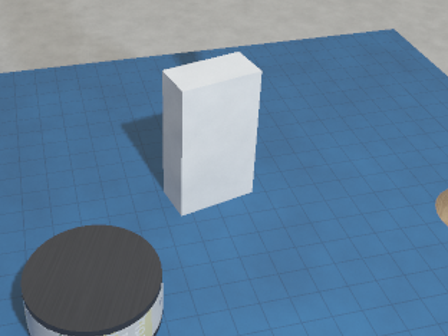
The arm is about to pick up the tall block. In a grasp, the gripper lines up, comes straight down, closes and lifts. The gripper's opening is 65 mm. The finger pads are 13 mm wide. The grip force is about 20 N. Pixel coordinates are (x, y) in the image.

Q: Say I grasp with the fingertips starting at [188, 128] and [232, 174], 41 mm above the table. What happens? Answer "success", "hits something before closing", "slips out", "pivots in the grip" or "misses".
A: success
